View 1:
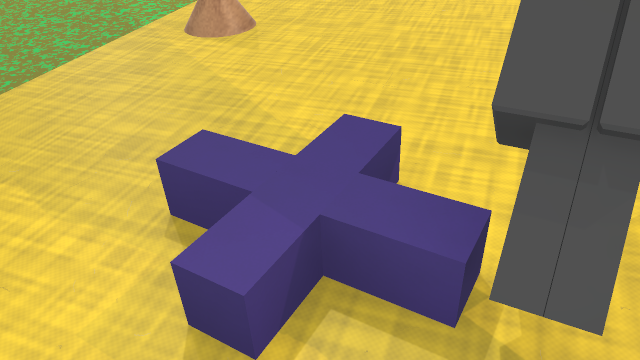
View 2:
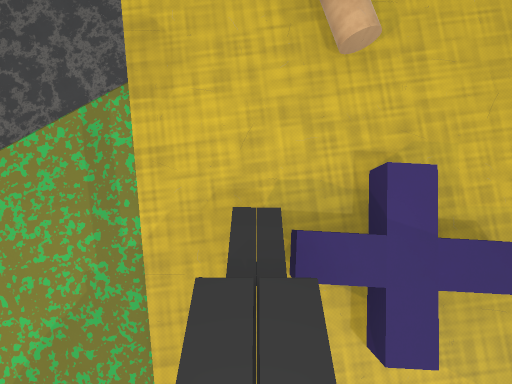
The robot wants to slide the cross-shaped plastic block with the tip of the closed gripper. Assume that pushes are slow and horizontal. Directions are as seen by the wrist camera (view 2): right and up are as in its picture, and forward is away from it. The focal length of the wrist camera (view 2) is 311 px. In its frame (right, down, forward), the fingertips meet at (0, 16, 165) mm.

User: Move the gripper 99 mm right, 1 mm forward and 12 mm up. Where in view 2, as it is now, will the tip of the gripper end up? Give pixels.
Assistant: (443, 199)

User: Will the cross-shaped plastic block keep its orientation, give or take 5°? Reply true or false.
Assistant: false

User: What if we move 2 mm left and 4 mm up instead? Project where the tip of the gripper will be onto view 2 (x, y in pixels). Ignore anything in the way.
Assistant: (252, 215)

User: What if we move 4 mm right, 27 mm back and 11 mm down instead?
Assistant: (264, 253)
